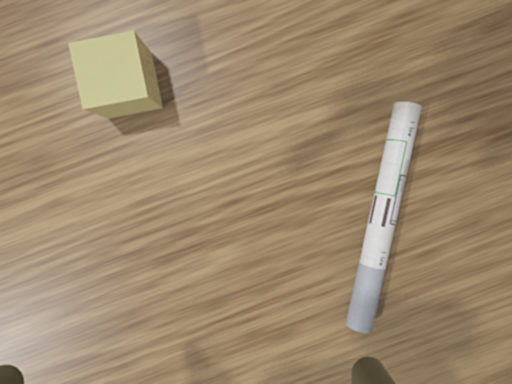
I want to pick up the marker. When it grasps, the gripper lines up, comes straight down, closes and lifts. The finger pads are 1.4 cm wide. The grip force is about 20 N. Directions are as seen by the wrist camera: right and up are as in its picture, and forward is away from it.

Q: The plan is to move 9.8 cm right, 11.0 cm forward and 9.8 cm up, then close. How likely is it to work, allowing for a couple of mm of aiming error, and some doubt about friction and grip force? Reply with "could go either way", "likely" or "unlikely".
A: likely

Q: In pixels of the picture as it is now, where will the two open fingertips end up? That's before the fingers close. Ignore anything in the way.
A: [298, 130] and [463, 128]

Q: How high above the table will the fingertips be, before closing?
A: 0.5 cm

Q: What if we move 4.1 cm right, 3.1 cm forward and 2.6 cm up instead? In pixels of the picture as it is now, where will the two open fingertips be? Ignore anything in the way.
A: [179, 277] and [432, 272]

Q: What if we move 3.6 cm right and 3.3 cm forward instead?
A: [167, 340] and [417, 335]

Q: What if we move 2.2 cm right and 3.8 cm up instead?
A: [97, 262] and [419, 257]

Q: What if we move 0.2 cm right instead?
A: [33, 382] and [356, 375]

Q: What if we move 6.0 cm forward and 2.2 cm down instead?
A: [105, 363] and [318, 359]
